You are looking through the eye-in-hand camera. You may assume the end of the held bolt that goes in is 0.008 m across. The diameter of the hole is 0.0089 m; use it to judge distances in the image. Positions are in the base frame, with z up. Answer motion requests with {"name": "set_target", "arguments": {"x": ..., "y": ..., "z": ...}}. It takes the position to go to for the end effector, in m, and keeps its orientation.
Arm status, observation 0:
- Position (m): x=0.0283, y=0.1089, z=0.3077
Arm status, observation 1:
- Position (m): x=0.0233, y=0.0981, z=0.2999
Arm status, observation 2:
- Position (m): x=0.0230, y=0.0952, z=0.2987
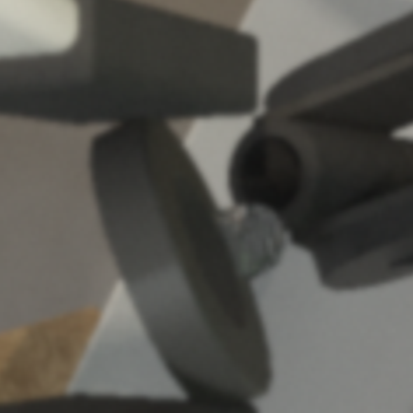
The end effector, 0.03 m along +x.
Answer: {"name": "set_target", "arguments": {"x": 0.0530, "y": 0.0952, "z": 0.2987}}
